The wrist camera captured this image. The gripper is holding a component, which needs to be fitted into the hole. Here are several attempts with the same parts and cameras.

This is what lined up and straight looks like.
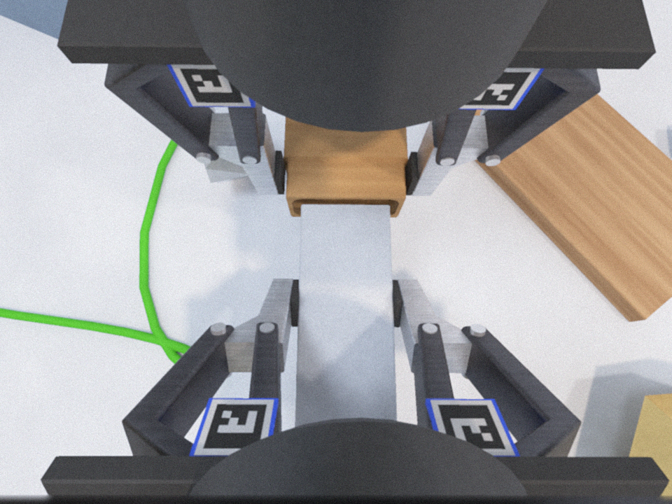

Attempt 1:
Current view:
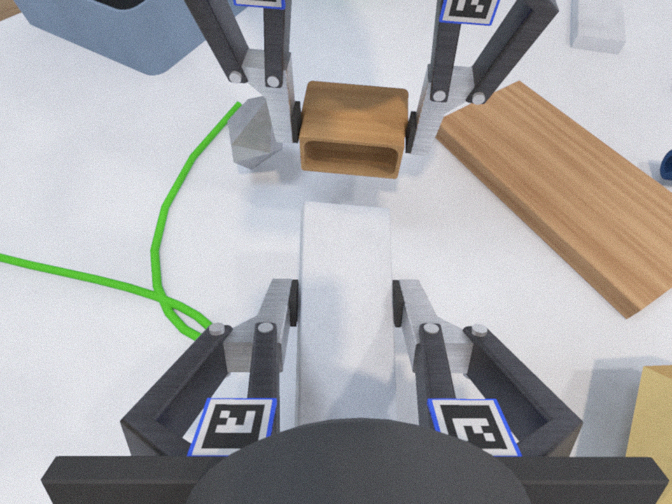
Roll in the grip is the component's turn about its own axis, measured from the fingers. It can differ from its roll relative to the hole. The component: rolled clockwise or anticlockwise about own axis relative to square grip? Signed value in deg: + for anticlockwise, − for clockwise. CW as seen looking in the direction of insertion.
-12
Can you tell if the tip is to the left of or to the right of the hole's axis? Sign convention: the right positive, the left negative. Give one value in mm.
0
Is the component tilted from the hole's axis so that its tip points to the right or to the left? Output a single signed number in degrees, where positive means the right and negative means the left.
-6
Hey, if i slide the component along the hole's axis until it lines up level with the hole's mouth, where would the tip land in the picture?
(351, 152)

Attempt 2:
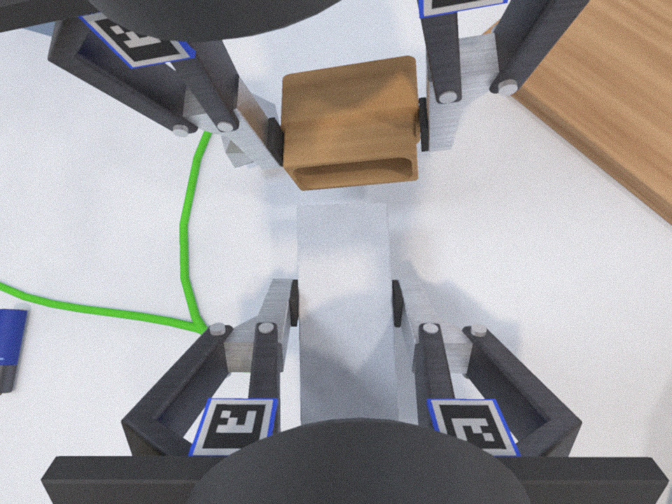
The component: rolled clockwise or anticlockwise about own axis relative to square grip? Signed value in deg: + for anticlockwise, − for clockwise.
2
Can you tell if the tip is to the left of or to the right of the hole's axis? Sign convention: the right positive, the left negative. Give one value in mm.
-4
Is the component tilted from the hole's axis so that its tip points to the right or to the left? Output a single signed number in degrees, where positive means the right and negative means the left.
-2
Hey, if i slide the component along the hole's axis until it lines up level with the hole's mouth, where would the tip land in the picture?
(342, 192)

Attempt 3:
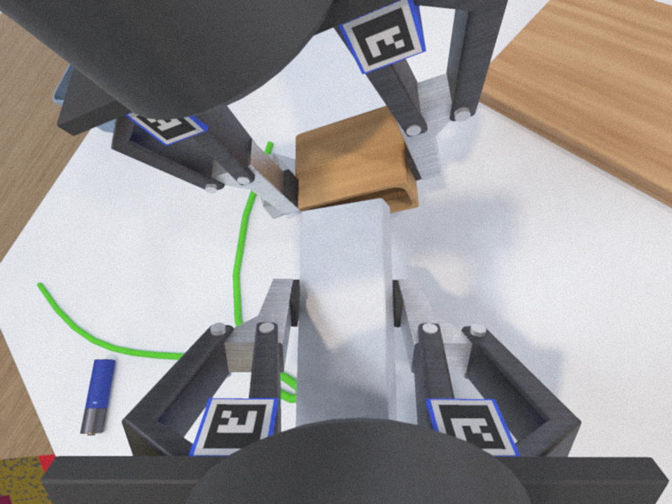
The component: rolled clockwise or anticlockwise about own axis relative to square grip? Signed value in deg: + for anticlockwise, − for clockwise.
25
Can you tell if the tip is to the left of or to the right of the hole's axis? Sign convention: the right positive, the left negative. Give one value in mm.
-6
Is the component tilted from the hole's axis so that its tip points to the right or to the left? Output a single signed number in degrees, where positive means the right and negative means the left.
2
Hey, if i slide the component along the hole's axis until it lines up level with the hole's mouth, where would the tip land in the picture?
(344, 205)

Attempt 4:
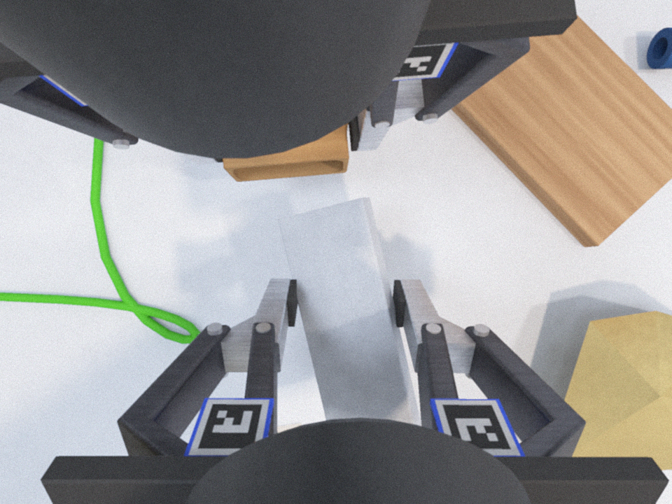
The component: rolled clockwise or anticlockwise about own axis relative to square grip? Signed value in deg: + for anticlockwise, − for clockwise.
22
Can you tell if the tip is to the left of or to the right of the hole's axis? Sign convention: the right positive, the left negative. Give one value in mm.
12
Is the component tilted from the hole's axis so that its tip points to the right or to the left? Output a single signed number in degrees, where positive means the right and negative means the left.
-8
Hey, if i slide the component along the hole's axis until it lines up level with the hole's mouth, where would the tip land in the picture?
(319, 165)

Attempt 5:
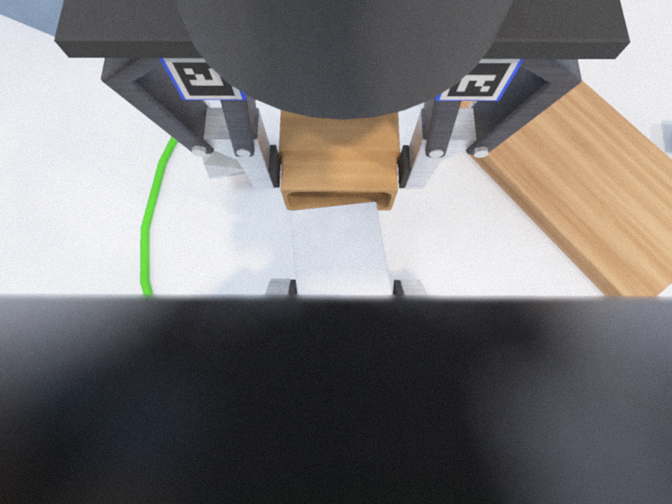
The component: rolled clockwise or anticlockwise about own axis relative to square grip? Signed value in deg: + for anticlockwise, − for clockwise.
0
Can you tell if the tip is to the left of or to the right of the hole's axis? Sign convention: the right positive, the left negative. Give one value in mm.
-3
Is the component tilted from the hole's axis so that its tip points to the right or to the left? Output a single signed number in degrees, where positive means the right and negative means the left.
-7
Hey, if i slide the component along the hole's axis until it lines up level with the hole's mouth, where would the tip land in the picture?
(333, 201)
